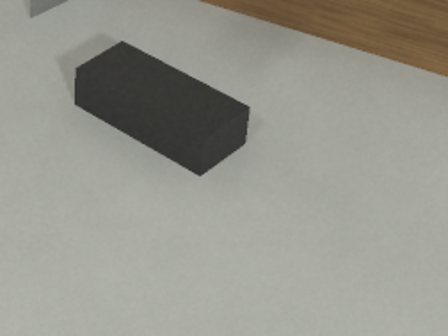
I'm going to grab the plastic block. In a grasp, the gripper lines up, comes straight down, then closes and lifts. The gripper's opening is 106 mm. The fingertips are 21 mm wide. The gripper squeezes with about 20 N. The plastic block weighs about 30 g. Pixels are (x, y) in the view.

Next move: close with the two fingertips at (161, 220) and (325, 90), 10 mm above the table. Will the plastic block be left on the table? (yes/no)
yes
